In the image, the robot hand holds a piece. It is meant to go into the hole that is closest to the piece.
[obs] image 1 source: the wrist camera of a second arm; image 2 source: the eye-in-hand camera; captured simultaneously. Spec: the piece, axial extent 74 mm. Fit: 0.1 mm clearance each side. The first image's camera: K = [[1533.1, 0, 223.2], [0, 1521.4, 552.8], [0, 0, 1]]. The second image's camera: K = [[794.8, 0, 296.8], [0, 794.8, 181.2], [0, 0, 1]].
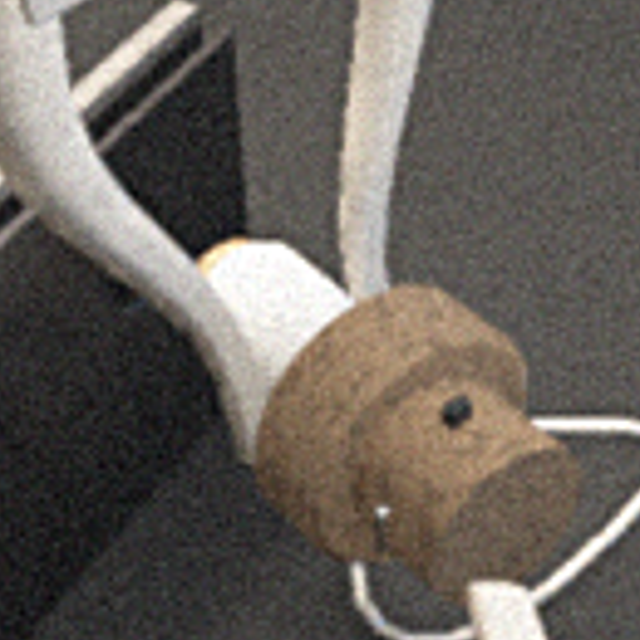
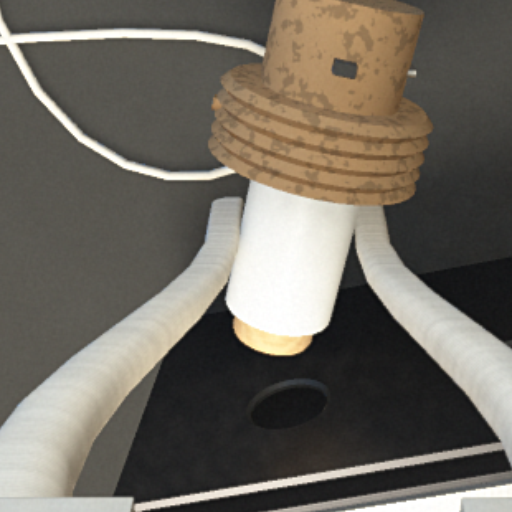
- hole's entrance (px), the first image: (138, 261)
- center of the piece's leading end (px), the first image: (225, 285)
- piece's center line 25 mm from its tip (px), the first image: (309, 357)
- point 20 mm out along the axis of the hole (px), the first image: (234, 294)
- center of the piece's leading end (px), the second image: (271, 333)
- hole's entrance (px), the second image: (288, 402)
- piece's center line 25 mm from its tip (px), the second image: (296, 230)
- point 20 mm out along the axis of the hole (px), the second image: (268, 324)
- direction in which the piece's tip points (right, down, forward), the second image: [-0.21, 0.92, 0.33]
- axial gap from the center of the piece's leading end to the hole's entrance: 1.88 cm
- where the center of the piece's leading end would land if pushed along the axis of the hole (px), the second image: (290, 407)
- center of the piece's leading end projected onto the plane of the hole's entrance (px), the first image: (135, 255)

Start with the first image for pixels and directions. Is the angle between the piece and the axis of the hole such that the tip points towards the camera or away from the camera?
away

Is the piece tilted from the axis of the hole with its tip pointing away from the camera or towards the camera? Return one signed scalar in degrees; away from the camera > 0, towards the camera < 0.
20

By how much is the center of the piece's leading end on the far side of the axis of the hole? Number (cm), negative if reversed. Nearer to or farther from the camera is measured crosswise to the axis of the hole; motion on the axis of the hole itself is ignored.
-0.18

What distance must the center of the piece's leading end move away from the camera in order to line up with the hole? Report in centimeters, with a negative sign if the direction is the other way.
0.18

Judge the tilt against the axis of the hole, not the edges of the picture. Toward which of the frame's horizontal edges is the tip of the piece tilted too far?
Toward the top edge

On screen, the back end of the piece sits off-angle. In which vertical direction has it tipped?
Down
